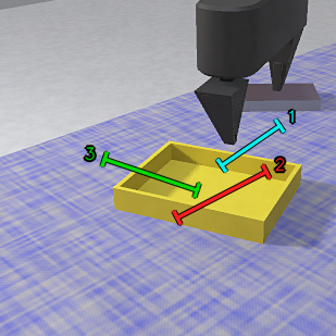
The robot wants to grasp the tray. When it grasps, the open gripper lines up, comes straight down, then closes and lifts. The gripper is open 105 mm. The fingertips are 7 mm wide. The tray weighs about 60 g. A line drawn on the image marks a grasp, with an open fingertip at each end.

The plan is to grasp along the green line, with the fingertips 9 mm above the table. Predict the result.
It's held firmly, and lifts cleanly.
